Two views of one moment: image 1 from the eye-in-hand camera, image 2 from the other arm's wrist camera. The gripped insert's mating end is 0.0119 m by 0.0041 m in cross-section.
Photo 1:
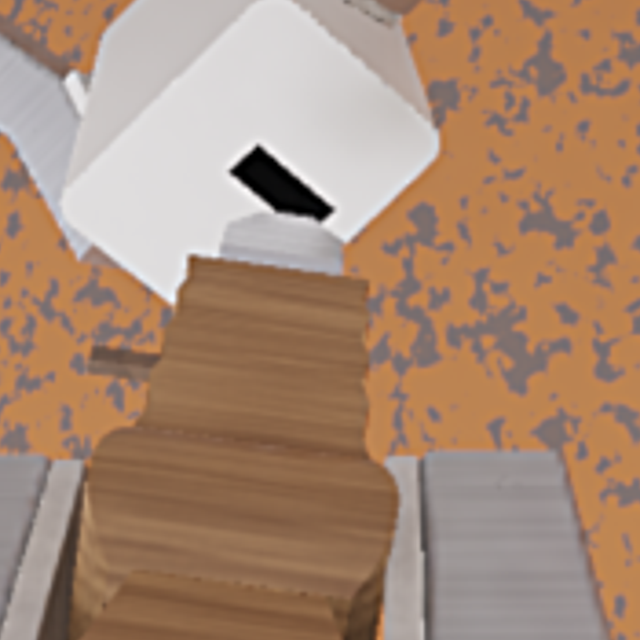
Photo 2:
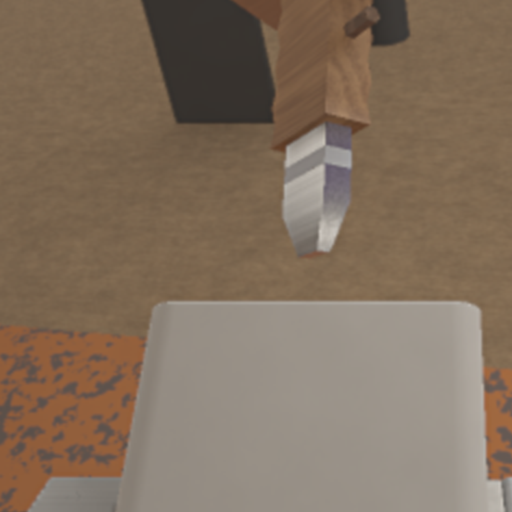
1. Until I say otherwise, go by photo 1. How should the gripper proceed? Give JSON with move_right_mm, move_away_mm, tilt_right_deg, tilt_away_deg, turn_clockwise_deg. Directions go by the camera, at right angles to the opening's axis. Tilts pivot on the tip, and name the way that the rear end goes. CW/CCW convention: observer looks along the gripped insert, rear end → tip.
{"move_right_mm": -0.1, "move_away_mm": 2.9, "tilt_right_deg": 6, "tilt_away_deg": 7, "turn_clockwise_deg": 36}

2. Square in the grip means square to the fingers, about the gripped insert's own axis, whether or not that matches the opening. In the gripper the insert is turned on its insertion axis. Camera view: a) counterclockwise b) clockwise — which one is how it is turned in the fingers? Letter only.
b
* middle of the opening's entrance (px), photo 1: (282, 191)
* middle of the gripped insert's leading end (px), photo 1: (286, 223)
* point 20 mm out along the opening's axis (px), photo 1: (290, 292)
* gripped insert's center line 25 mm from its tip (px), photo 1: (267, 345)
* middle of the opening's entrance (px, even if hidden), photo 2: (324, 345)
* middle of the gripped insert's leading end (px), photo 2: (313, 254)
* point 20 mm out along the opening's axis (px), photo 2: (333, 207)
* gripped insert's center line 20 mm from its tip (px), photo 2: (319, 119)
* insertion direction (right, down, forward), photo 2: [0.00, 0.87, -0.50]
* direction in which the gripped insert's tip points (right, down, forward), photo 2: [0.01, 0.94, -0.35]
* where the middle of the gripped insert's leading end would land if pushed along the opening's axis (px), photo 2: (306, 341)
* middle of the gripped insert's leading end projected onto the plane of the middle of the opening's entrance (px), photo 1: (281, 168)

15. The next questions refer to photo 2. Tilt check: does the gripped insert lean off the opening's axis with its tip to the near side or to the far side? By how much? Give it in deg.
9 deg to the far side

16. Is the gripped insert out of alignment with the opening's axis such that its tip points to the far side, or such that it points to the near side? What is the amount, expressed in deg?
9 deg to the far side
